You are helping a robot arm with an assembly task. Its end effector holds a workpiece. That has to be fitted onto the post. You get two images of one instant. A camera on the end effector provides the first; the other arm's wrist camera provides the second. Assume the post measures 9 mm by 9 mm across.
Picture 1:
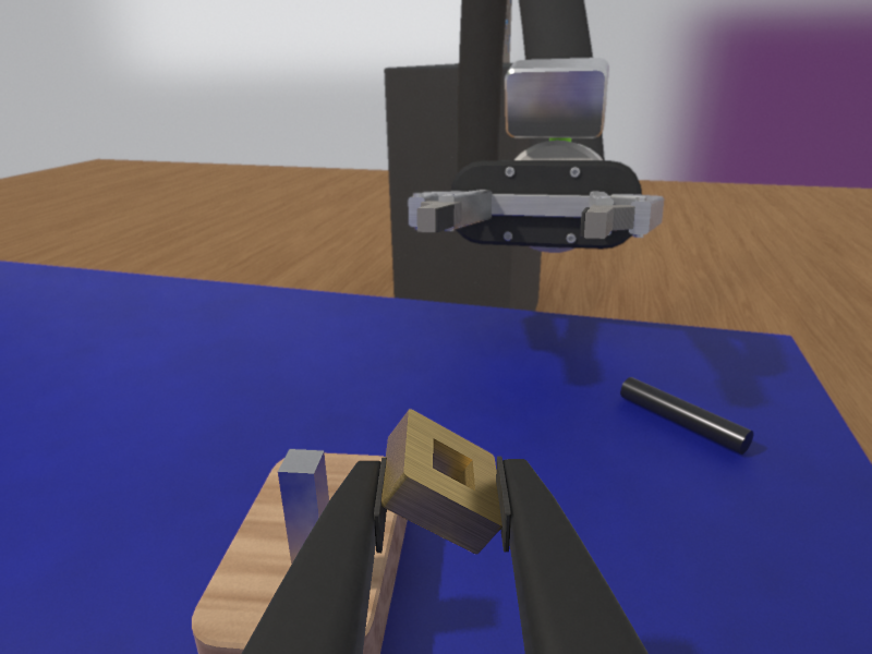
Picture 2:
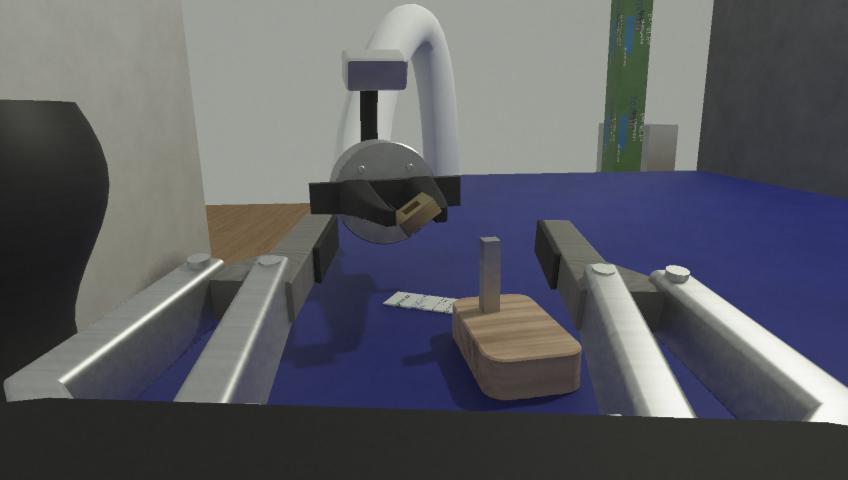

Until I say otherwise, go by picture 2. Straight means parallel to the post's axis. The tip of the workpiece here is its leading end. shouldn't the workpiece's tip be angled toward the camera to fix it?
yes

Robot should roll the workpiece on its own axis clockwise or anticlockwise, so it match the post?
clockwise

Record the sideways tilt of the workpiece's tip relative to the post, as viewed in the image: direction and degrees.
Right, 32°

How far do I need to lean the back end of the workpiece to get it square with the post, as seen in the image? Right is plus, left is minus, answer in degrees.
32°

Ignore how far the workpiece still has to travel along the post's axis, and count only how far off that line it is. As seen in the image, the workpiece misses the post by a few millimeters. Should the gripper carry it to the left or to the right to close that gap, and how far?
To the right, 37.7 mm

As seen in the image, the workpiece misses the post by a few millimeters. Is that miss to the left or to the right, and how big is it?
To the left, 37.7 mm

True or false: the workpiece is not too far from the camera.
False
